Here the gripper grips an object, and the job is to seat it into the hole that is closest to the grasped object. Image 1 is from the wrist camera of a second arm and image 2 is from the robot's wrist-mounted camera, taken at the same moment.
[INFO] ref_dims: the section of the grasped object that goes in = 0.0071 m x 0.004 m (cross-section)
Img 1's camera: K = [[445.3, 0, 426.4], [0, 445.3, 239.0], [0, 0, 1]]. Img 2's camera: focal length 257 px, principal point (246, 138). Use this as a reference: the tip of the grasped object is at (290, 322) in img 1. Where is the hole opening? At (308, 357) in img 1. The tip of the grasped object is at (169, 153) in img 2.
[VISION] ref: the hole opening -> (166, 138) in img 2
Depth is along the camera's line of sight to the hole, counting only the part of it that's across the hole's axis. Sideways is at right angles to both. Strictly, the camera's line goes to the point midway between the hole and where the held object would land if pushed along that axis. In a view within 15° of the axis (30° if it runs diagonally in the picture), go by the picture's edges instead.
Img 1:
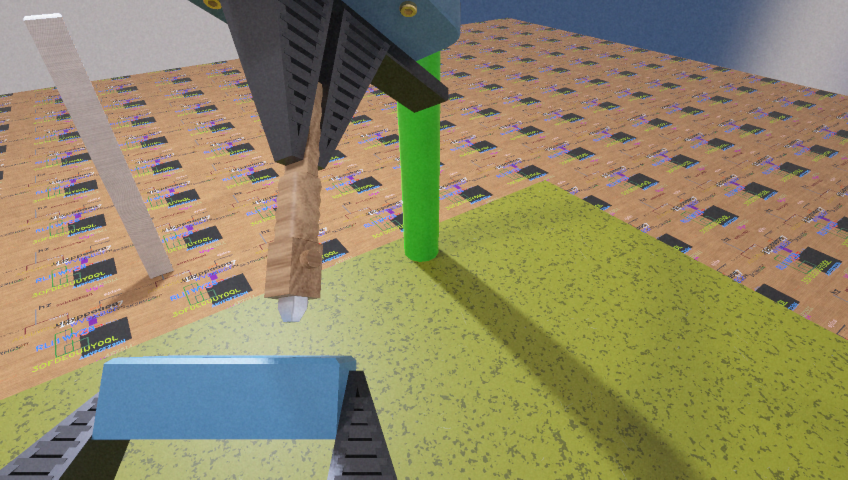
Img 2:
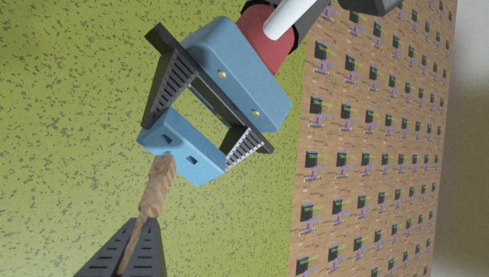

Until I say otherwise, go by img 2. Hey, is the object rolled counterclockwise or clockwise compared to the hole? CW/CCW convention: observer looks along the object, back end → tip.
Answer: Clockwise
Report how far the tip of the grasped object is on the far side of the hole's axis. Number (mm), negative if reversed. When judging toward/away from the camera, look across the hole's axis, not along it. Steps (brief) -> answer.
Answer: Img 2: tip at (169, 153), hole at (166, 138)
Img 1: tip at (290, 322), hole at (308, 357)
Let g be the gap along the axis, d the offset away from img 2's camera, and s the offset to the right in img 2
s ≈ 4.0 mm
In img 2 it looks 6.7 mm out along the axis: 0.69 g + 0.73 d - 0.01 s = 6.7
In img 1 it looks 7.9 mm out along the axis: 1.0 g + 0.02 d - 0.01 s = 7.9
Solving: g = 7.9 mm, d = 1.8 mm
=> +1.8
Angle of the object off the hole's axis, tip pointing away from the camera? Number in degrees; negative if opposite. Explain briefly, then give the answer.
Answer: If it were straight, the object would be seen about 46° from end-on
It's seen about 48° from end-on
Its back end leans 48 - 46 = 2° away from the camera, so its tip points toward the camera
=> -2
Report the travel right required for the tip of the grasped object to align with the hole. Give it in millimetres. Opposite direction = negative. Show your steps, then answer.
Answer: Tip at (169, 153), hole at (166, 138)
Gap along the axis ≈ 7.9 mm
Pushed straight in, it lands at (172, 143)
Its miss has a component of 7.5 px right
Scale that way ≈ 1.88 px/mm
Offset = 7.5 / 1.88 = 4.0 mm
=> -4.0
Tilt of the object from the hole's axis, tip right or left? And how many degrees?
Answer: 0°
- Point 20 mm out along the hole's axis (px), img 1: (313, 270)
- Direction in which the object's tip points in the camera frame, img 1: [0.01, 0.96, -0.27]
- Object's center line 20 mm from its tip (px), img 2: (158, 183)
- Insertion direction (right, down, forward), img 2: [0.00, -0.65, 0.76]
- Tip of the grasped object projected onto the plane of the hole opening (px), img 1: (288, 357)
